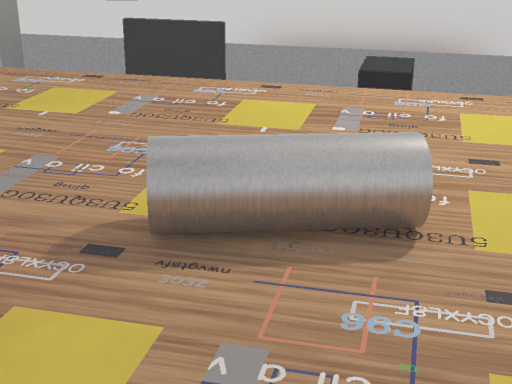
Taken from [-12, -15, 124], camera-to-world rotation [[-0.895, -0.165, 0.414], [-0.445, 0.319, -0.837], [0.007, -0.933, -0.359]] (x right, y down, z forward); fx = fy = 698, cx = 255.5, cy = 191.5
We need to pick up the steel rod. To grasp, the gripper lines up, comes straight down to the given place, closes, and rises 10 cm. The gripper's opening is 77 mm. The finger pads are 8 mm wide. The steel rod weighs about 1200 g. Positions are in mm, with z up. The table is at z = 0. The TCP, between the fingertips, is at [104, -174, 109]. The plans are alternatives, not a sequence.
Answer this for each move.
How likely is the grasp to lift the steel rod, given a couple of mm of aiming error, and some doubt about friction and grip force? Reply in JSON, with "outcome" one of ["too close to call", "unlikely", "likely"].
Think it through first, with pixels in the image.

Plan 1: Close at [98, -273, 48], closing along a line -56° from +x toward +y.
Open fingertips: [279, 99] and [311, 149]
Their height above the table: 48 mm
Way in: clear.
Between the pads: nothing. They close 7 mm short of it.
Answer: {"outcome": "unlikely"}

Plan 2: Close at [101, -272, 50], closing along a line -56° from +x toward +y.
Open fingertips: [273, 95] and [304, 143]
Their height above the table: 50 mm
Way in: clear.
Between the pads: nothing. They close 9 mm short of it.
Answer: {"outcome": "unlikely"}
